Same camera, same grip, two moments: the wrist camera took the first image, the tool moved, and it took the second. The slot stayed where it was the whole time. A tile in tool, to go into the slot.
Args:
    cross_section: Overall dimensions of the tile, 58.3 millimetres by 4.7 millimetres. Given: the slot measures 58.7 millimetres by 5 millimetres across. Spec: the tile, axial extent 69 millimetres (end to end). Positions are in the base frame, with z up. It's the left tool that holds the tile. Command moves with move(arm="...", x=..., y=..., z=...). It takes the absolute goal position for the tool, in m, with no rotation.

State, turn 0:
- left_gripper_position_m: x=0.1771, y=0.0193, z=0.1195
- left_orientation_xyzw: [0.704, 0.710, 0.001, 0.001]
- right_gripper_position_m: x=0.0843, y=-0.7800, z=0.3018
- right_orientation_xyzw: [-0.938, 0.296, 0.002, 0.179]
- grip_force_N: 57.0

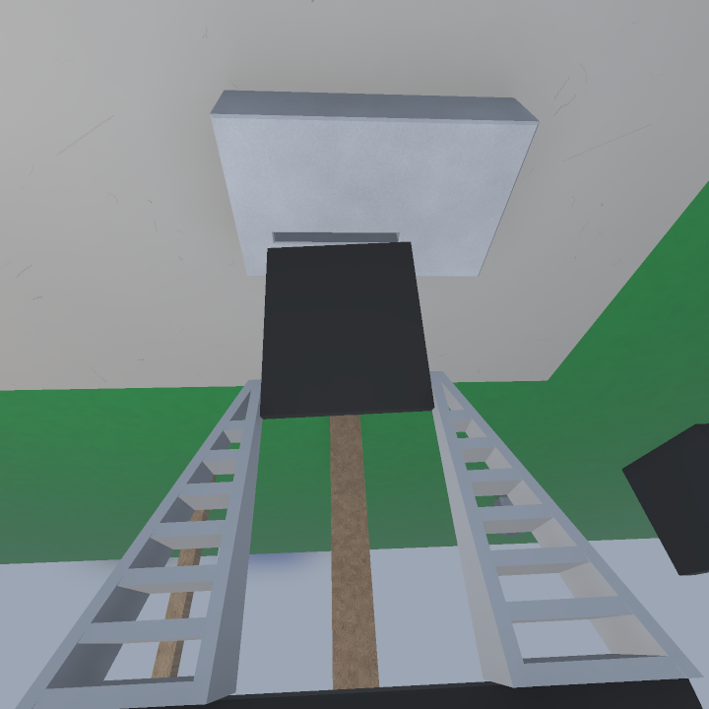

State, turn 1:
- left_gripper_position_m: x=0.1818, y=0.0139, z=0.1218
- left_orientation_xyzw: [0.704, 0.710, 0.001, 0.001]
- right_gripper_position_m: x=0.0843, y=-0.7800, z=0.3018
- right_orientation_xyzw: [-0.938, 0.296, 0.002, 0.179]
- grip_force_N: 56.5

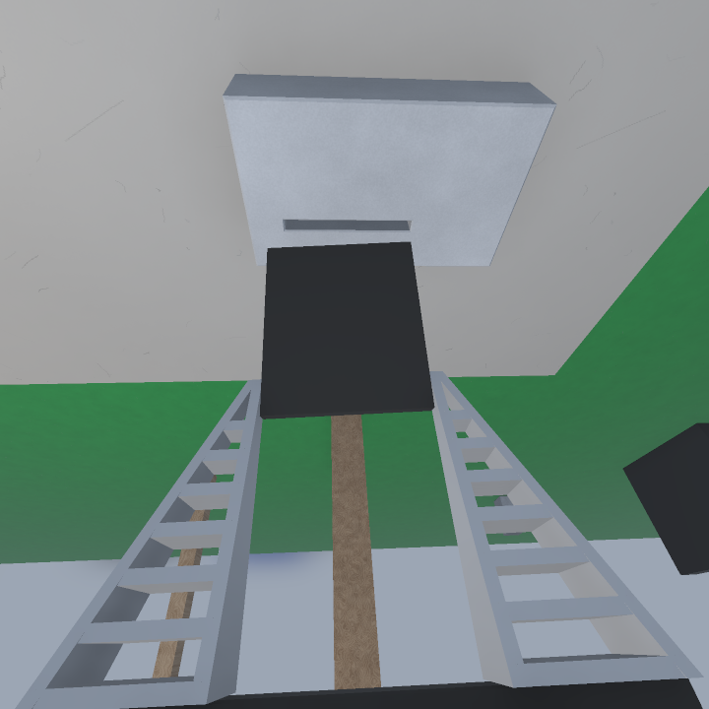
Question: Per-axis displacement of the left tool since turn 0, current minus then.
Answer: x=0.0047, y=-0.0054, z=0.0023
